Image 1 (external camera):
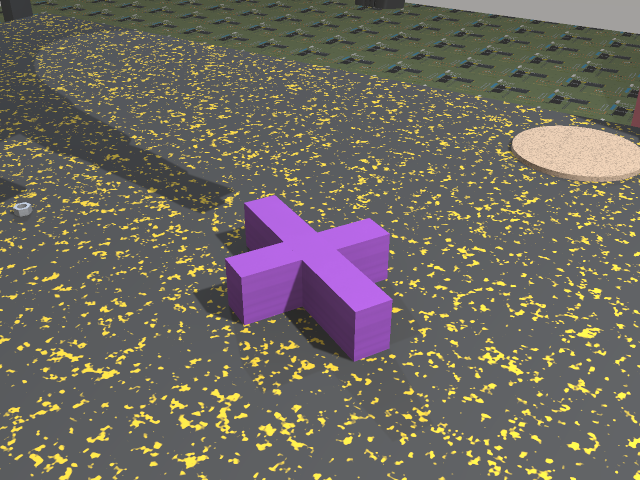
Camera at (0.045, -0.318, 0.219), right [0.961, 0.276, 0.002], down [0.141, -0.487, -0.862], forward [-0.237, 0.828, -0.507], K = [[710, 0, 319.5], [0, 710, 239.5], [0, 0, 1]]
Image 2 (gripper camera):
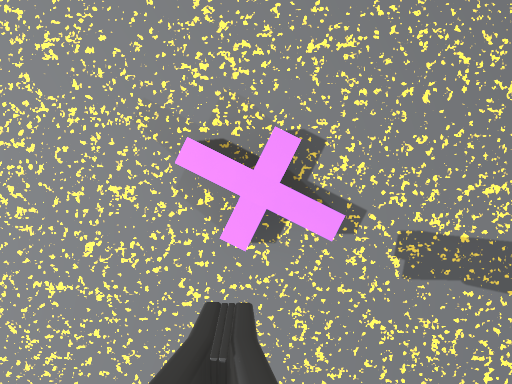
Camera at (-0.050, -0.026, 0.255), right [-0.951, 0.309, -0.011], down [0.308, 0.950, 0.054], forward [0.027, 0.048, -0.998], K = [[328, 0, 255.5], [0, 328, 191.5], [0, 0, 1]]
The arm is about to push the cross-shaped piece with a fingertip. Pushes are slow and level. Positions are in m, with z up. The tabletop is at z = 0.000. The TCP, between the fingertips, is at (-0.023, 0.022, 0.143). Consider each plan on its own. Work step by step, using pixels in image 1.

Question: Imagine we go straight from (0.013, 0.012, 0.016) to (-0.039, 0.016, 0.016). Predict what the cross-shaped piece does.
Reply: Center of mass: (309, 269)
Path: (430, 257) to (339, 239)
Looking along the push, its line passes 0.033 m right of the center of mass.
Pushing on the right turns it counterclockwise.
Answer: It slides, and turns counterclockwise by about 30° (seen from above).

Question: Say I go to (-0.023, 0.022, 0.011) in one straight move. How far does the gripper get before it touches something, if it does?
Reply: Path of the gripper's tip: (379, 6) to (369, 246)
Height above the table: 0.143 m to 0.011 m
After 0.115 m, a finger hits the cross-shaped piece at (369, 218).
Answer: About 0.115 m

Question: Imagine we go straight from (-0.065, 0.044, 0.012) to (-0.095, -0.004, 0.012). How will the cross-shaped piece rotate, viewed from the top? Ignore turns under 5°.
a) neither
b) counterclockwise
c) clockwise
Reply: Center of mass: (309, 269)
Path: (310, 216) to (233, 249)
Looking along the push, its line passes 0.047 m right of the center of mass.
Pushing on the right turns it counterclockwise.
Answer: b

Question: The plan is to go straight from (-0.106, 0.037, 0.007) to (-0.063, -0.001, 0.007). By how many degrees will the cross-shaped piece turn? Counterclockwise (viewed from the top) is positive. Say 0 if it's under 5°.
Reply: Center of mass: (309, 269)
Path: (242, 220) to (290, 262)
Looking along the push, its line passes 0.001 m left of the center of mass.
That leaves almost no lever to turn it.
Answer: 0

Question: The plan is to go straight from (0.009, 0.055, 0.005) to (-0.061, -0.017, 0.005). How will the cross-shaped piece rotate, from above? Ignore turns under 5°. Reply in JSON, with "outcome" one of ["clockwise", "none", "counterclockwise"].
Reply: Center of mass: (309, 269)
Path: (433, 236) to (283, 282)
Looking along the push, its line passes 0.009 m right of the center of mass.
Pushing on the right turns it counterclockwise.
Answer: {"outcome": "counterclockwise"}
